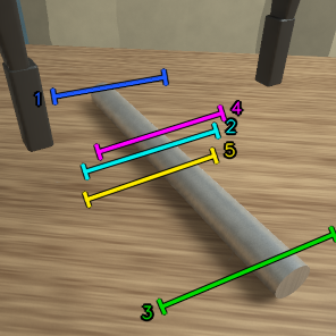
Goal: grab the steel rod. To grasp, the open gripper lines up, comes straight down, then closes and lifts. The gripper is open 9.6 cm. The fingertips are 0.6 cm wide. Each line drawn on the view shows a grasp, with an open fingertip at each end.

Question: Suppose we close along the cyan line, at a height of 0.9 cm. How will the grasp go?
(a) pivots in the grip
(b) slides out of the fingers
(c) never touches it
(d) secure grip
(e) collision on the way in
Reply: d
